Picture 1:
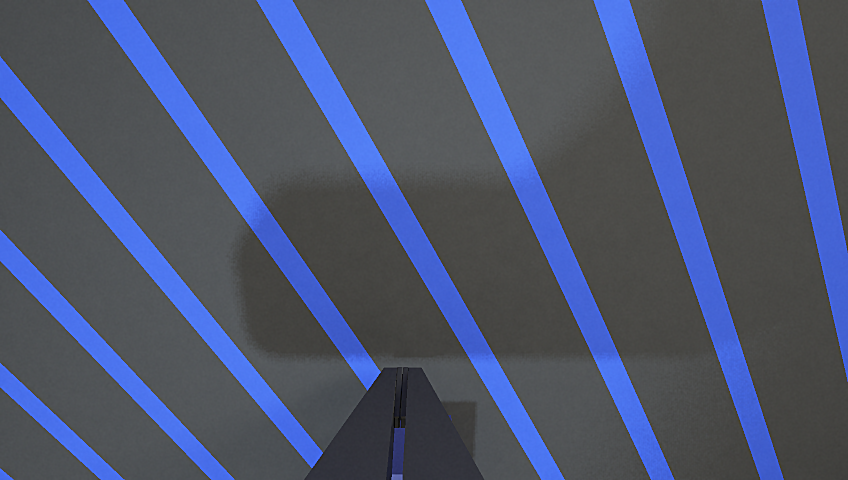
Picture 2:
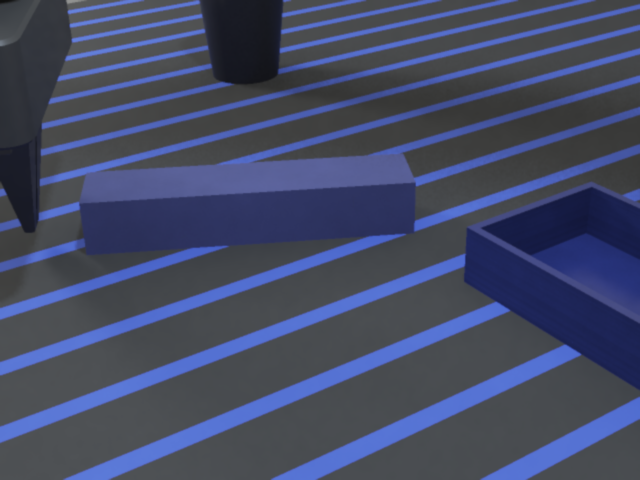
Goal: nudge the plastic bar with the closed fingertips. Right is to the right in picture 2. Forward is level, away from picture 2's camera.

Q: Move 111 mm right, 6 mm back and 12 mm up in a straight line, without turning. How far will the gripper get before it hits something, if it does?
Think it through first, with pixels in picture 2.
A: Path of the gripper's tip: (32, 227) to (256, 207)
Height above the table: 8 mm to 20 mm
After 24 mm, a finger hits the plastic bar at (85, 181).
Answer: About 24 mm
